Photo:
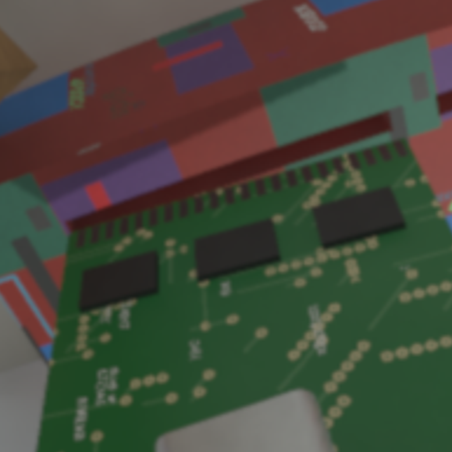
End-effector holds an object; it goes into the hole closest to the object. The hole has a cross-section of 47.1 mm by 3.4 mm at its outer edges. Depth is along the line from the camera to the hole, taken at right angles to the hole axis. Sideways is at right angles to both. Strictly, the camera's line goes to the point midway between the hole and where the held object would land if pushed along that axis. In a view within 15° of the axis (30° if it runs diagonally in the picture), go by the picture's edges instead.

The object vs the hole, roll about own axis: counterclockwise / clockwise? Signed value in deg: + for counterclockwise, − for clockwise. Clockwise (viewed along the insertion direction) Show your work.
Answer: Across its leading end, its midline runs from (73, 236) to (403, 142)
Matched to the hole, that would run from (73, 236) to (403, 142)
So it's rolled about 0°
So: 0
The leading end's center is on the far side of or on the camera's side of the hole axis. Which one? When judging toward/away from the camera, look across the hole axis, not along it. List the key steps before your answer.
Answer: Leading end at (234, 189), hole at (228, 174)
Gap along the axis ≈ 6.1 mm
Pushed straight in, it lands at (226, 164)
Its miss has a component of 10.0 px towards the camera
Scale that way ≈ 6.34 px/mm
Offset = 10.0 / 6.34 = 1.6 mm
So: Camera's side
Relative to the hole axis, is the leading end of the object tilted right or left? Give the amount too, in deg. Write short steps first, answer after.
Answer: Leading end at (234, 189)
30 mm back along its center line: (258, 370)
If it were straight, that would be at (284, 362)
The difference has a component of 26.8 px left
At about 10.46 px/mm, that's 26.8 / 10.46 = 2.6 mm
Its rear end leans asin(2.6 / 30) = 5° that way, so its leading end points right
So: Right, 5 degrees
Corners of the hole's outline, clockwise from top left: (63, 221), (389, 109), (393, 130), (73, 239)
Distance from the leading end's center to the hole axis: 1.6 mm
